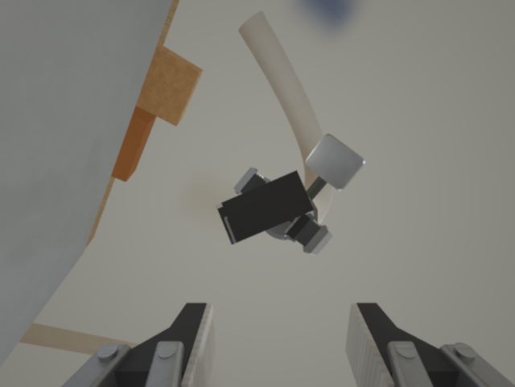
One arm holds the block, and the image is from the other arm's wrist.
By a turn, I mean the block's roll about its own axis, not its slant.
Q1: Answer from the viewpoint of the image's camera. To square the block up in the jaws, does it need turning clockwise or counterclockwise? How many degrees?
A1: counterclockwise, 27°

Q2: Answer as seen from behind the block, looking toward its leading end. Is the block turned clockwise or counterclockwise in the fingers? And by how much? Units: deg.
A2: counterclockwise, 27°
